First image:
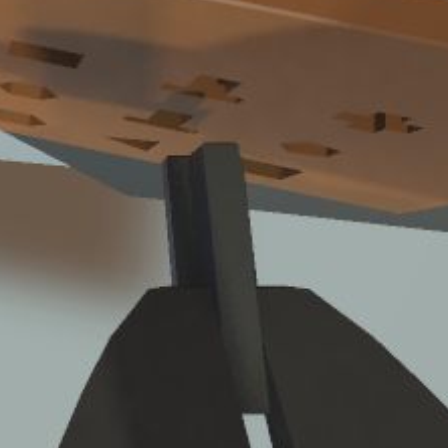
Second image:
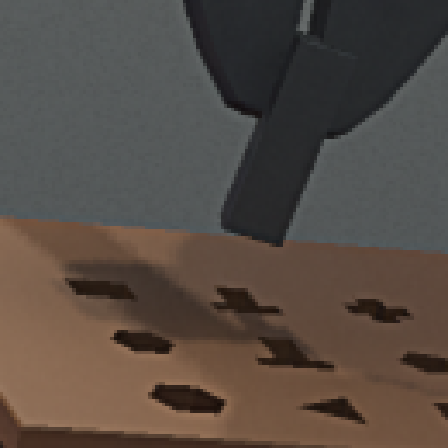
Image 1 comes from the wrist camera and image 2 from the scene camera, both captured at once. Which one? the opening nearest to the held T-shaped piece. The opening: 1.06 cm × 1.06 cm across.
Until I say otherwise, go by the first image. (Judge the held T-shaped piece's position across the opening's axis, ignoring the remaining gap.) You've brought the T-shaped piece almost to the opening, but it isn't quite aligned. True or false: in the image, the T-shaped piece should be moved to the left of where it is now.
True
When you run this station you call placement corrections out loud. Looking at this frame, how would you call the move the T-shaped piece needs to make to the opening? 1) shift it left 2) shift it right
1
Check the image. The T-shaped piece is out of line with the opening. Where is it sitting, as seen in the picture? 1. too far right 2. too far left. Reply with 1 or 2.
1
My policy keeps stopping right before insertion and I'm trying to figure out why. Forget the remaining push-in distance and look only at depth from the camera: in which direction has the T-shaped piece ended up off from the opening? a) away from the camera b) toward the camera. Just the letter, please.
b
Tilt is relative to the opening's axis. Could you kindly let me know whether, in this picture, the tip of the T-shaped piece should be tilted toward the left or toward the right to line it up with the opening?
The tip should be tilted toward the right.
